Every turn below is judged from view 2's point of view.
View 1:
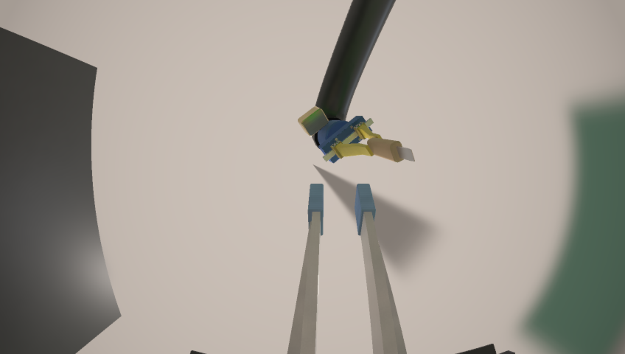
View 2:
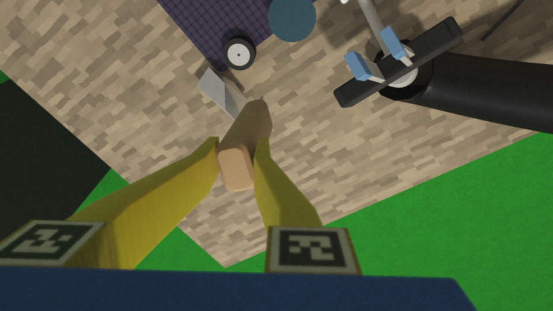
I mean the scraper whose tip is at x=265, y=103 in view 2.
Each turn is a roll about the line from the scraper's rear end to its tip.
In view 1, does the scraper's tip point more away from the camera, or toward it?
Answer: toward

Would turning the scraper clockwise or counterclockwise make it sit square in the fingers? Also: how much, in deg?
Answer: clockwise, 15°

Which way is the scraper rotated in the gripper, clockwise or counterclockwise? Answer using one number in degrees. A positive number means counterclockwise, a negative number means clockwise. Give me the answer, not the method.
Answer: +15
